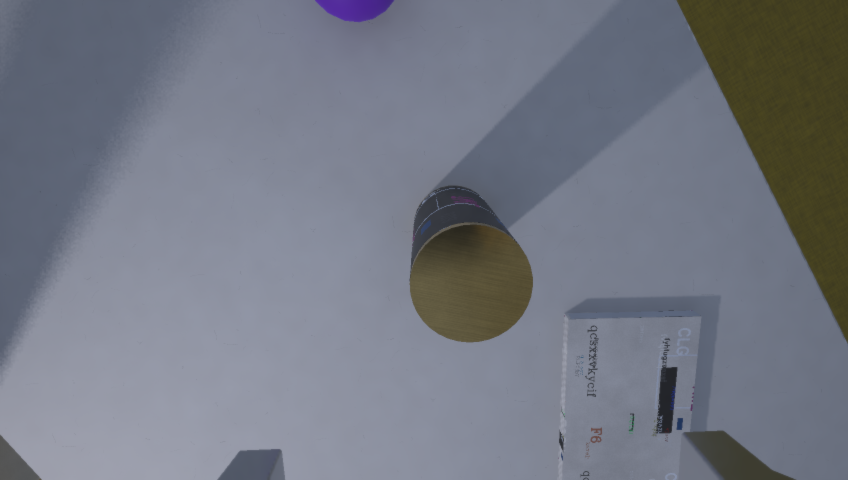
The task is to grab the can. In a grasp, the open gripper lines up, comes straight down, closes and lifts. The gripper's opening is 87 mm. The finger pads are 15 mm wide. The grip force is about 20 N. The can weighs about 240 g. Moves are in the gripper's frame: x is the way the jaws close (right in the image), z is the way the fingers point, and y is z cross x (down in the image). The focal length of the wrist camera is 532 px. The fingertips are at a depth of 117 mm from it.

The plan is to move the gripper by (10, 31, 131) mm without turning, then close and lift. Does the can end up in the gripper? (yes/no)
no

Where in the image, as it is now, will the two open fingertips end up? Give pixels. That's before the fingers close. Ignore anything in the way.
(381, 351) and (565, 343)
